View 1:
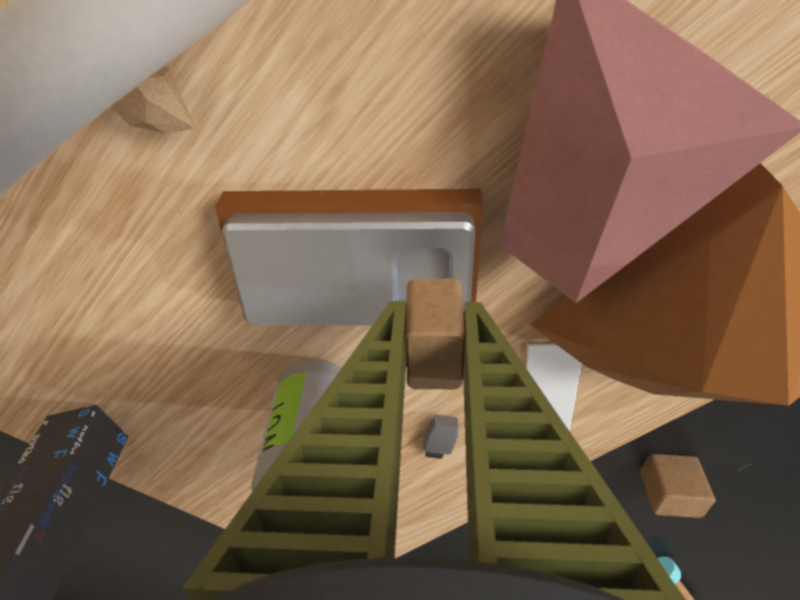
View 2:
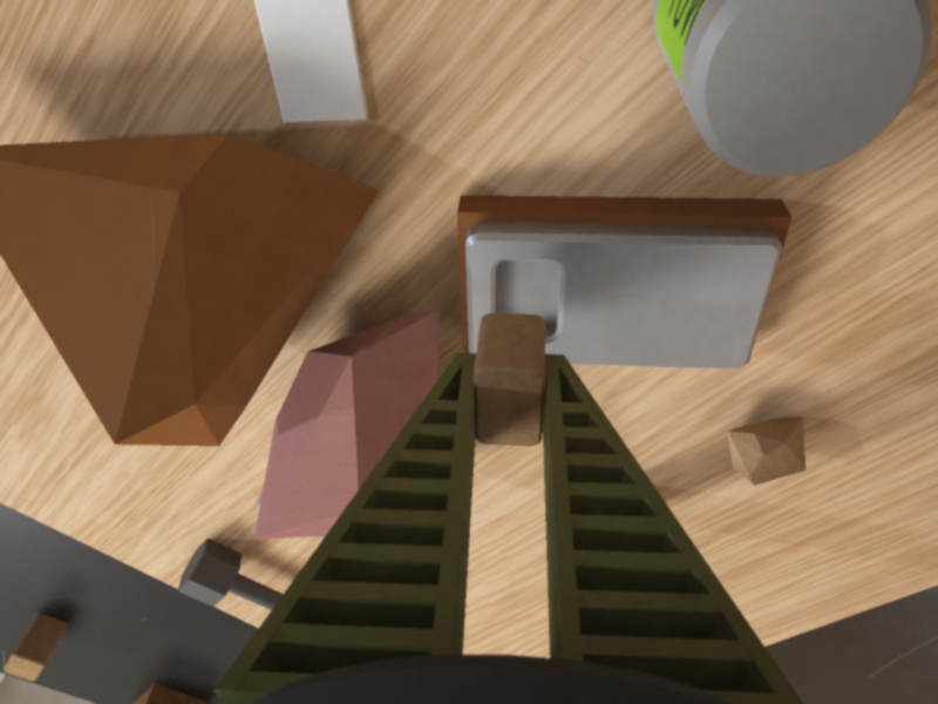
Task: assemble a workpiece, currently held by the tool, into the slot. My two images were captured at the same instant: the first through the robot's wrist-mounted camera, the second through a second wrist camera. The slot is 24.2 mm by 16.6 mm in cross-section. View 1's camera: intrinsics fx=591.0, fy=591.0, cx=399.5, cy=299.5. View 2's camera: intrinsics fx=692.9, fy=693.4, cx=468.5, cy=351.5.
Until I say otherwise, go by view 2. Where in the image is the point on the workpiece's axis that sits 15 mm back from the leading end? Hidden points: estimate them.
[509, 389]
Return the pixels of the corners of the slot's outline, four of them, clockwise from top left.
[495, 262], [561, 264], [556, 340], [495, 338]
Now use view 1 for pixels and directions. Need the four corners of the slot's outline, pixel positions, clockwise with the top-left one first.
[394, 251], [449, 251], [447, 311], [397, 311]
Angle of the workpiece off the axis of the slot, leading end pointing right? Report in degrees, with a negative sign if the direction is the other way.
0
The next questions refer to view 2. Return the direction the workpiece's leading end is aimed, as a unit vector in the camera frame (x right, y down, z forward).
[0.08, -0.59, 0.80]
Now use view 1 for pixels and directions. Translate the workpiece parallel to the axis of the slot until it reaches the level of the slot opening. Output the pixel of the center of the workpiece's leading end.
[433, 274]
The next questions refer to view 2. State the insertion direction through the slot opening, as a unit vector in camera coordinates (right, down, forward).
[0.08, -0.63, 0.77]
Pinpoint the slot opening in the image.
[527, 303]
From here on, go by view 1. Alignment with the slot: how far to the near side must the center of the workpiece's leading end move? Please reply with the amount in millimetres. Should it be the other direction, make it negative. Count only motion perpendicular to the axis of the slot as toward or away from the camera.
-3.3
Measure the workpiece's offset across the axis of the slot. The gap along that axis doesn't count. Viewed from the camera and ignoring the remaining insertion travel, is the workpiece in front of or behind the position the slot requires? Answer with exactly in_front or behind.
in_front
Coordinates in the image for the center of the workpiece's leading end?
[433, 307]
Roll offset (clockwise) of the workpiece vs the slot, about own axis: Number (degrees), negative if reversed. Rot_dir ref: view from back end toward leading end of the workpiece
0
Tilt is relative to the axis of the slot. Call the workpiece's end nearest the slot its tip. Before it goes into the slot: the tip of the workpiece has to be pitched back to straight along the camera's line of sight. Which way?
Away from the lens
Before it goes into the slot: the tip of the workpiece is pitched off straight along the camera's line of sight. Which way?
Toward the lens
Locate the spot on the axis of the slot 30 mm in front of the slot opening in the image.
[422, 349]
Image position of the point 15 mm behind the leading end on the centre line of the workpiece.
[434, 344]
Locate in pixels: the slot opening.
[422, 282]
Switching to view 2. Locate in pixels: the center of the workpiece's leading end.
[512, 351]
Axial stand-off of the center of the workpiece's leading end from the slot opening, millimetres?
15.9 mm
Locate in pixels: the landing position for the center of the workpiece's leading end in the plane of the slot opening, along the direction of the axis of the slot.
[514, 313]
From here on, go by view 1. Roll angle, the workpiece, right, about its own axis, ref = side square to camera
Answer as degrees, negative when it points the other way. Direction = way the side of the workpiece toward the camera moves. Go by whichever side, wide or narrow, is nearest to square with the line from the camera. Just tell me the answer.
2
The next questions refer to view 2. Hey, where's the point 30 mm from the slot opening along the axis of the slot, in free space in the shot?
[525, 379]
